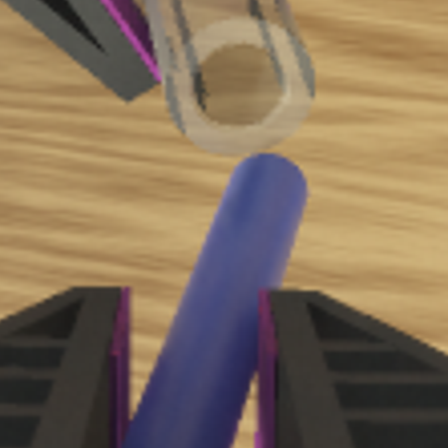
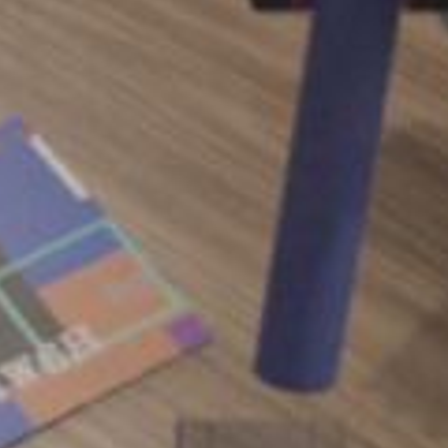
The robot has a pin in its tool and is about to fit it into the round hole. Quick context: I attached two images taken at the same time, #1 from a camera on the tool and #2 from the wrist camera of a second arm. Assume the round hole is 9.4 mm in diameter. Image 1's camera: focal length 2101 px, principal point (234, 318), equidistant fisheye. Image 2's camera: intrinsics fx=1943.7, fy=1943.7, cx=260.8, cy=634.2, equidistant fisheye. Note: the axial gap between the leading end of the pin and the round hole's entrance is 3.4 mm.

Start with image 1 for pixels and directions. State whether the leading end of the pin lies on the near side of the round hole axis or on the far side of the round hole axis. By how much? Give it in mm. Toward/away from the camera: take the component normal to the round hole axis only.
Far side, 10.3 mm
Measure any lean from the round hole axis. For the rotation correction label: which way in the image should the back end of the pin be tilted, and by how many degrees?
Right, 13°
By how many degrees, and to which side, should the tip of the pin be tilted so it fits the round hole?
13° to the left
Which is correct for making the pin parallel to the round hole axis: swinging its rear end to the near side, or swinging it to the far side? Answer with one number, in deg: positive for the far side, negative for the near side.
10
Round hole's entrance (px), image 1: (240, 88)
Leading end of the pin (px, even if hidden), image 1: (269, 187)
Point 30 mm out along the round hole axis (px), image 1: (282, 224)
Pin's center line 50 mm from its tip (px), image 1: (192, 404)
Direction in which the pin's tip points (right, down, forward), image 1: [0.14, -0.41, 0.90]
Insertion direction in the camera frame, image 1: [-0.12, -0.51, 0.85]
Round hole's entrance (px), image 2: (260, 419)
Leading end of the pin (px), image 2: (292, 385)
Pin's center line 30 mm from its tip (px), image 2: (345, 78)
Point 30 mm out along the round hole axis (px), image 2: (259, 96)
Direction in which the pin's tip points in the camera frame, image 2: [-0.16, 0.93, 0.33]
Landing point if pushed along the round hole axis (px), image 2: (292, 419)
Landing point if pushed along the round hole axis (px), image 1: (264, 173)
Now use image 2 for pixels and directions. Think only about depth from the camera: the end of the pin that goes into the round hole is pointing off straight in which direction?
Away from the camera
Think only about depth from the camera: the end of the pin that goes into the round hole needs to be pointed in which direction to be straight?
Toward the camera
